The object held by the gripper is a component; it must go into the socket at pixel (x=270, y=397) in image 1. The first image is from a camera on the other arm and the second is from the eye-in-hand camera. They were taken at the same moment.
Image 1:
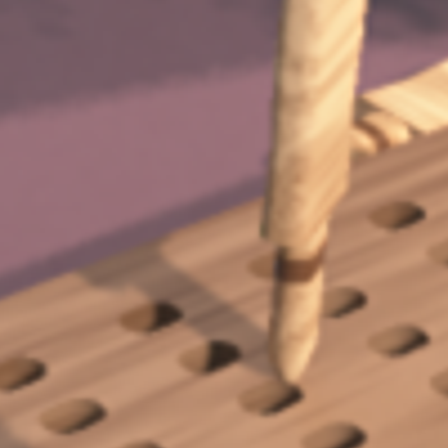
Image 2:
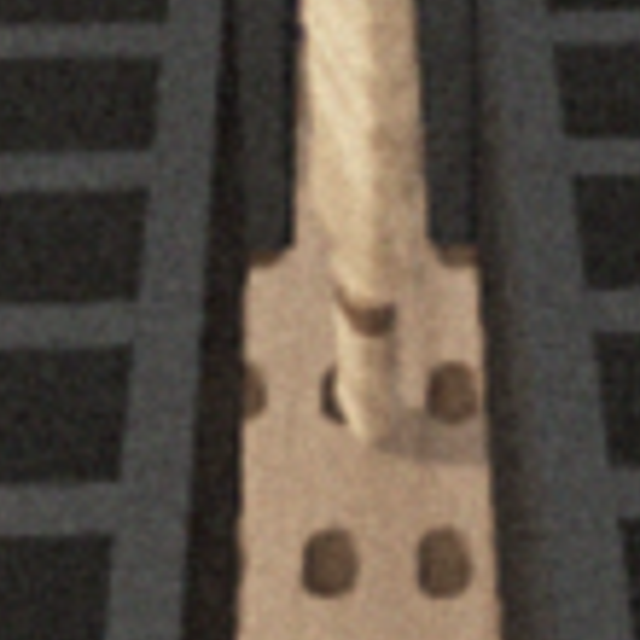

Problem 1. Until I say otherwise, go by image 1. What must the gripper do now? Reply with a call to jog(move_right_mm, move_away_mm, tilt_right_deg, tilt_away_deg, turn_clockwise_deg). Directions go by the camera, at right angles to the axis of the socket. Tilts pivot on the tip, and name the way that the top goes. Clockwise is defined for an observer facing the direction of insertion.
jog(-1.2, -4.1, 3, 0, 24)
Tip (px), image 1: (289, 371)
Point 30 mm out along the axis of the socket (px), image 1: (318, 73)
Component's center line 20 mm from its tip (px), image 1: (308, 160)
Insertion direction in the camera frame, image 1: [-0.09, 0.86, 0.50]
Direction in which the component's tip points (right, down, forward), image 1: [-0.04, 0.86, 0.50]
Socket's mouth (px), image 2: (347, 391)
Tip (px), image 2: (368, 430)
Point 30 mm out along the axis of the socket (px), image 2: (322, 29)
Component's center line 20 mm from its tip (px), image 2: (364, 184)
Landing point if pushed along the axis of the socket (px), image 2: (369, 433)
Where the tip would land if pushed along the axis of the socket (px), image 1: (289, 373)
